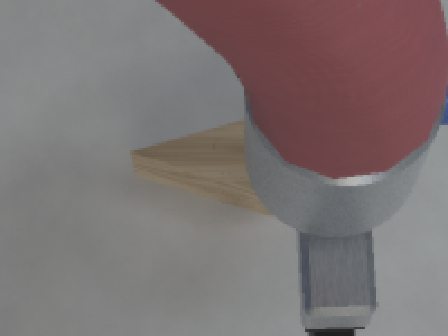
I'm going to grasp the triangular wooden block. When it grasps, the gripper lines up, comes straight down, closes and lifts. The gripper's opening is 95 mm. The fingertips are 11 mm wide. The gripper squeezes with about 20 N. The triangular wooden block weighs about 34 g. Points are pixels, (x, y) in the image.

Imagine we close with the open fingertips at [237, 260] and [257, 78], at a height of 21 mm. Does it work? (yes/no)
yes
